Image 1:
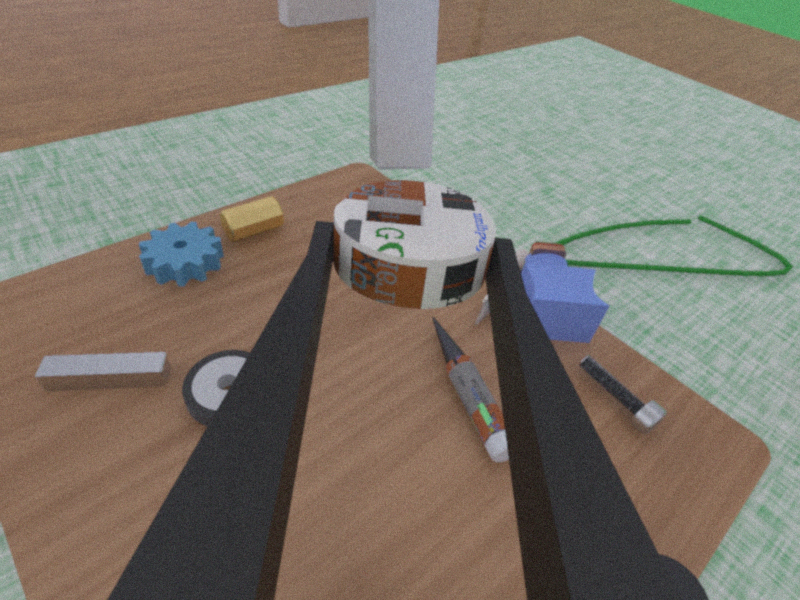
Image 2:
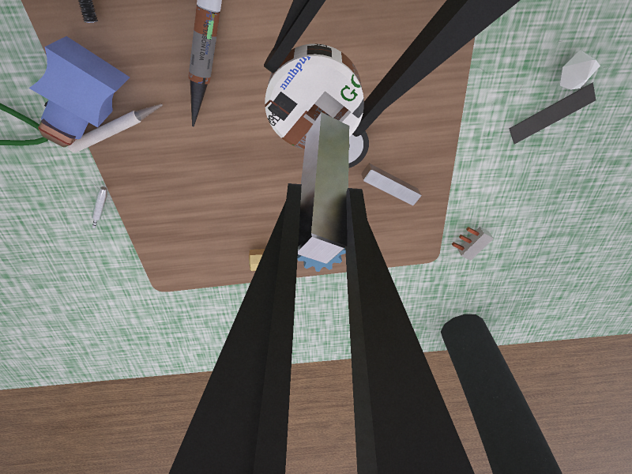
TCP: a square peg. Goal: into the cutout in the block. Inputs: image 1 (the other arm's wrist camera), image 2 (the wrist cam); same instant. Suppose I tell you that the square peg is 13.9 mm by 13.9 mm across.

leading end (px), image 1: (399, 164)
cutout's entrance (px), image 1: (395, 210)
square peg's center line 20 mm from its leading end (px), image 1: (400, 81)
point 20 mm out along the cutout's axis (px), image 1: (402, 138)
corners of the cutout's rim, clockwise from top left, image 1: (368, 195), (422, 201), (424, 226), (364, 220)
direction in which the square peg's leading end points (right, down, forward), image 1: [-0.02, 0.90, 0.43]
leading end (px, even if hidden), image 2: (327, 128)
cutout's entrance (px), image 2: (327, 114)
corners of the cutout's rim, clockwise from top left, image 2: (325, 90), (351, 112), (329, 135), (303, 116)
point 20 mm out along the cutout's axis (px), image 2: (327, 136)
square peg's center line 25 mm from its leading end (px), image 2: (324, 170)
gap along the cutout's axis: 13 mm
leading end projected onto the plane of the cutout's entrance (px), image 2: (327, 114)
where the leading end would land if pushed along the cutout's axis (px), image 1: (394, 210)
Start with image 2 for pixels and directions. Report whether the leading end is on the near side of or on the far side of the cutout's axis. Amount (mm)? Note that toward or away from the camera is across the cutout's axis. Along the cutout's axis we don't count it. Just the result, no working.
0 mm
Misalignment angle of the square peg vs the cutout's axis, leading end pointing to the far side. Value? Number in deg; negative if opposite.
-11
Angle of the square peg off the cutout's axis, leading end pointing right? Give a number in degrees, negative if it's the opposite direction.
3
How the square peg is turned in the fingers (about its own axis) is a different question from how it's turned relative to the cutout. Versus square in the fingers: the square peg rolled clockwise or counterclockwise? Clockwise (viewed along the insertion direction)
clockwise
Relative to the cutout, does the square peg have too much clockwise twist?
No.
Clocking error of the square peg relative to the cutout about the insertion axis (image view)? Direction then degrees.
CCW 10 deg
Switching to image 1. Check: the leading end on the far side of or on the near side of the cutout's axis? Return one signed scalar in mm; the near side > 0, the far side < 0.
0
